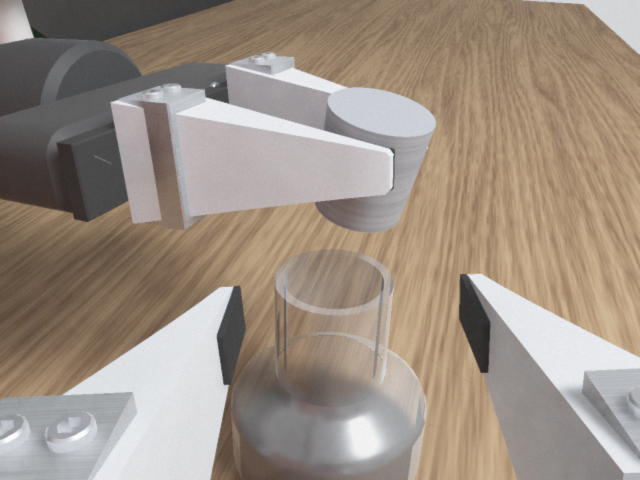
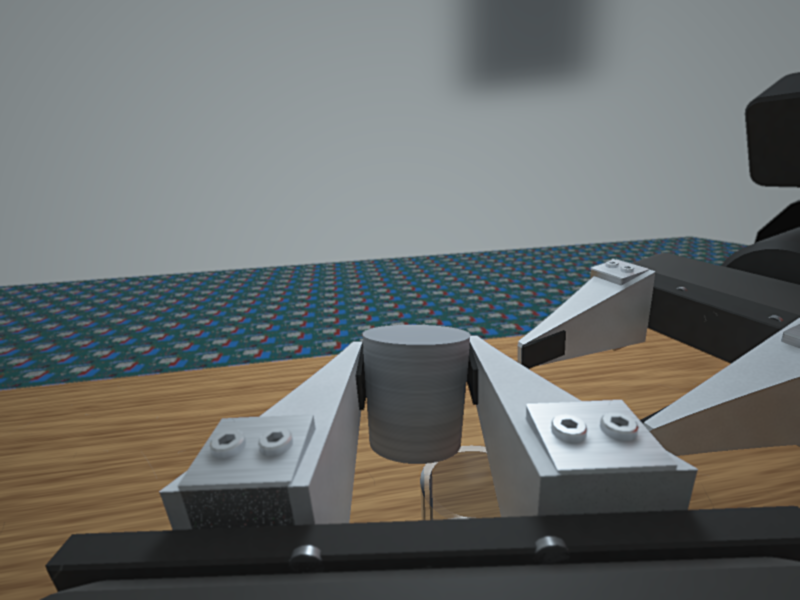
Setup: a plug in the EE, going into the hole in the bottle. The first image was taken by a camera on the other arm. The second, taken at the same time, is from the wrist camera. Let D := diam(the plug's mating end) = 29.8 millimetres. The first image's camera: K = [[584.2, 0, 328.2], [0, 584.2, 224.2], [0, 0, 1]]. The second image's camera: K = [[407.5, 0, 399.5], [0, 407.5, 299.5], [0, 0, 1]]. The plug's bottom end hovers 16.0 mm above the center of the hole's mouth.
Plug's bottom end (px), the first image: [357, 206]
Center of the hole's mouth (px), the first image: [334, 279]
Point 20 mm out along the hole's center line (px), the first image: [336, 220]
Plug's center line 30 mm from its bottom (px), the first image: [379, 120]
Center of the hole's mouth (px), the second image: [477, 481]
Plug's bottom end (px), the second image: [415, 441]
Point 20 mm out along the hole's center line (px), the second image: [477, 426]
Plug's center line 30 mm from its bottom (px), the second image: [416, 344]
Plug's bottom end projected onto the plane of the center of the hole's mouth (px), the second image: [416, 485]
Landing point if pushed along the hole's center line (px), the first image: [354, 250]
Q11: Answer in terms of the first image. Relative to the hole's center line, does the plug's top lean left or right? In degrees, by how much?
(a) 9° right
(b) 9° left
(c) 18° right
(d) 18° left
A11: a
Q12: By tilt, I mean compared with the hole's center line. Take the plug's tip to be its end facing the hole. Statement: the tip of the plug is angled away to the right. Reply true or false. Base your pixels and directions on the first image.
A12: false
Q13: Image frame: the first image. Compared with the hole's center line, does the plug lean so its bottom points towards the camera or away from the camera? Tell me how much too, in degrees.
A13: Away, 6°
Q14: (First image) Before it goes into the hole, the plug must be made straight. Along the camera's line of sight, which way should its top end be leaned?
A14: Away from the camera
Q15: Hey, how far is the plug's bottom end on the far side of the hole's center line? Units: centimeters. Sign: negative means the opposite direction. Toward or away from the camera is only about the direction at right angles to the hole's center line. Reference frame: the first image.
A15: 1.82
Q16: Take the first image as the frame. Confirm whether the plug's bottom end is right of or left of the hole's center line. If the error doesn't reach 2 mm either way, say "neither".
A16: Right
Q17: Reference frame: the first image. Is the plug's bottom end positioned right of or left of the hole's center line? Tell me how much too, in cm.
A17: Right, 0.61 cm
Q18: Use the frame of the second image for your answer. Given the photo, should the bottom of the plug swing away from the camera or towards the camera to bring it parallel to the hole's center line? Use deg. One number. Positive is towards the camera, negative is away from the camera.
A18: -11
